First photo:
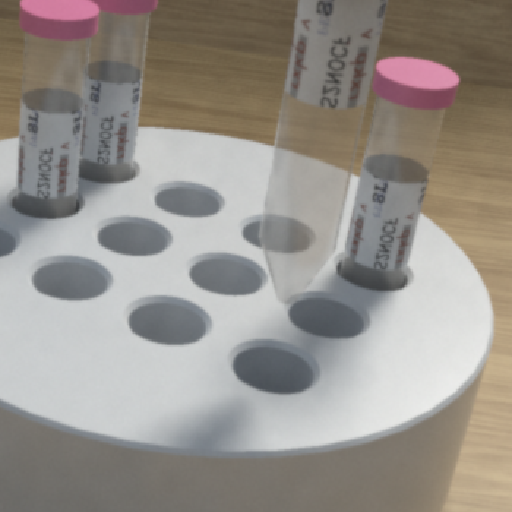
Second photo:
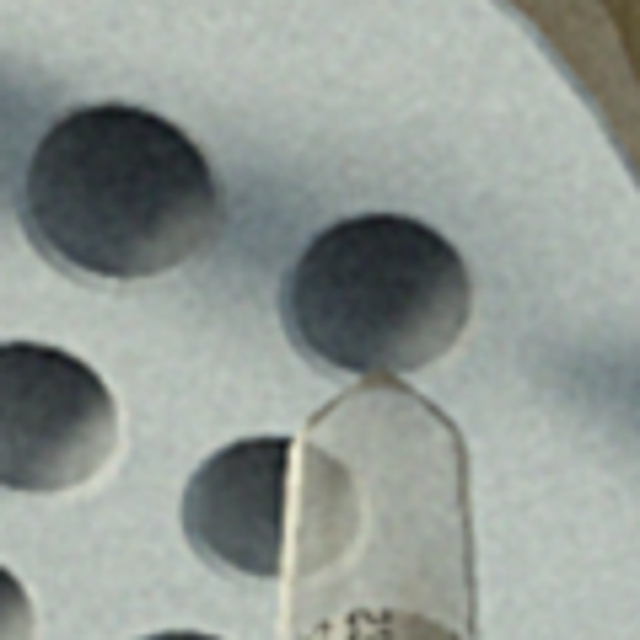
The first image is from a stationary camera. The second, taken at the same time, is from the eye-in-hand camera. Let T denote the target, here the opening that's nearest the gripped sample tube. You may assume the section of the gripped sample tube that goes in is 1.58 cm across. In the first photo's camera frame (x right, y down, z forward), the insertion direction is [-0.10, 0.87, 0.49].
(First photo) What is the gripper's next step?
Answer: It's lined up and straight, so guide it straight in.

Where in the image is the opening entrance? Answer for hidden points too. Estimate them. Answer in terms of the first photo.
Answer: [273, 365]

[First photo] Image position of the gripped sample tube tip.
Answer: [286, 299]

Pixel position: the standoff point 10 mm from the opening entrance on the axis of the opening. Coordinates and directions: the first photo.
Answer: [281, 327]

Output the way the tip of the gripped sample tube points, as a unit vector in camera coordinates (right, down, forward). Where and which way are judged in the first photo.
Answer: [-0.10, 0.87, 0.49]

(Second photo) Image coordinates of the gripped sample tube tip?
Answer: [380, 388]

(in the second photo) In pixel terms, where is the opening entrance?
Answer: [381, 303]

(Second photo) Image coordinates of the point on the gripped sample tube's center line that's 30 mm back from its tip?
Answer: [379, 568]

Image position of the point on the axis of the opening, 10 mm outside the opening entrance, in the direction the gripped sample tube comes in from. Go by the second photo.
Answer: [380, 351]

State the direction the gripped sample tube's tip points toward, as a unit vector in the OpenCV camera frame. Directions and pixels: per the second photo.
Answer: [0.00, -0.62, 0.79]

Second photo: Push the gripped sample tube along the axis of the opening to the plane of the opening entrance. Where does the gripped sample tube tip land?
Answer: [381, 303]

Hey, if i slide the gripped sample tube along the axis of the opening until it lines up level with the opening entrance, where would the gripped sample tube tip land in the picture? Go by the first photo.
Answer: [273, 365]
